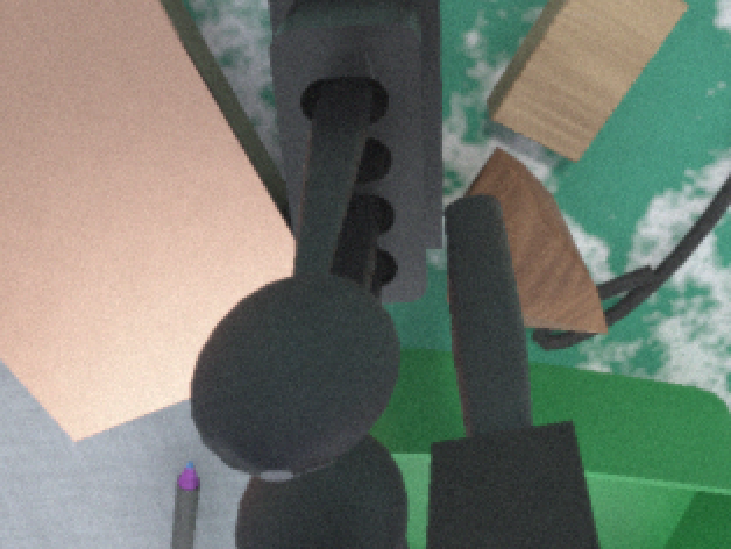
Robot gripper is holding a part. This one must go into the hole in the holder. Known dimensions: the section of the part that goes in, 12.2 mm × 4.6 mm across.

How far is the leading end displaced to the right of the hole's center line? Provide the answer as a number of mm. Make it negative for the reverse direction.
27.4
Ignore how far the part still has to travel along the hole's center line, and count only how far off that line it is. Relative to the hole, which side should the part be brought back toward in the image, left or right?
Left
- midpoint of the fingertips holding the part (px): x=516, y=489
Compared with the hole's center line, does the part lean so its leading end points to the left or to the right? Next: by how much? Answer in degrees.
0.3° right
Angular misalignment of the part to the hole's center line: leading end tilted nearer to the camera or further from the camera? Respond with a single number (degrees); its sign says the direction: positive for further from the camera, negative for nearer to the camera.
3.1
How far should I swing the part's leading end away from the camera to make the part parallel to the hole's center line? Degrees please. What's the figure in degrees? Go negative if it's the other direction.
-3.1
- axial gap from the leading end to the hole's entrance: 21.3 mm
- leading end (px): x=471, y=201
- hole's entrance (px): x=349, y=161
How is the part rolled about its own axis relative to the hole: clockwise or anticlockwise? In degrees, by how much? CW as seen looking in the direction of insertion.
12.2° anticlockwise
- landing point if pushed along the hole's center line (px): x=466, y=161
